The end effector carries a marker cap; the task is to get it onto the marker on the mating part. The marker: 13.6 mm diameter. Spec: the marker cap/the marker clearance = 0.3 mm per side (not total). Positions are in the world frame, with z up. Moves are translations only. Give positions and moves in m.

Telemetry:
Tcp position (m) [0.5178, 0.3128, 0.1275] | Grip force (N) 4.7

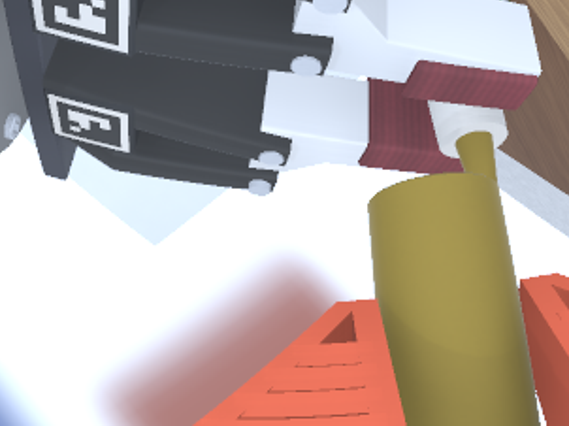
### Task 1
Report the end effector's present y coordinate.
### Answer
0.3128
